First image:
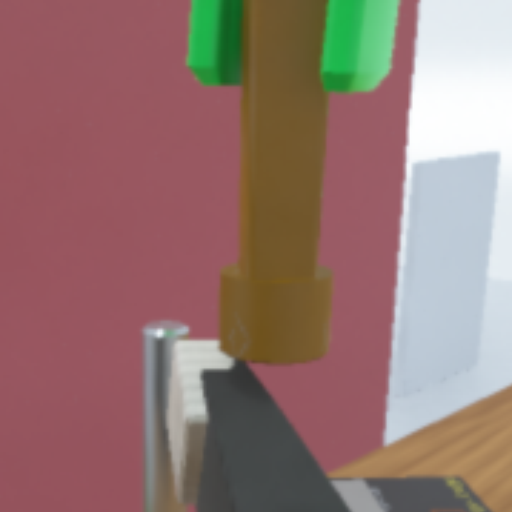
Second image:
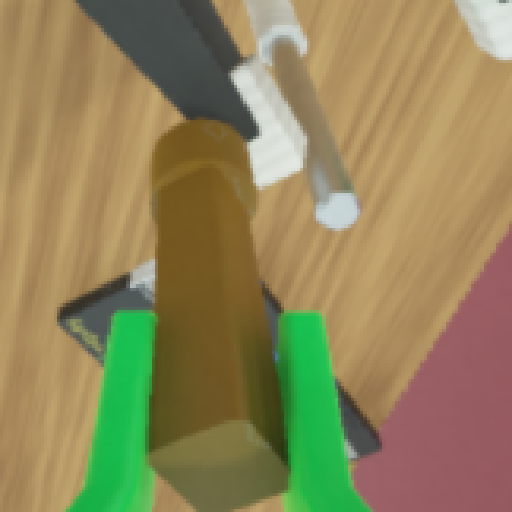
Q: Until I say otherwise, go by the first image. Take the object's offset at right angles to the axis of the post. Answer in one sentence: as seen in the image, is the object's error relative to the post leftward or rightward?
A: Its error is rightward.
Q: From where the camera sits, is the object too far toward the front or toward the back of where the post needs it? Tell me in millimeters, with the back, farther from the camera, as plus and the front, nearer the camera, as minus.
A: -18 mm
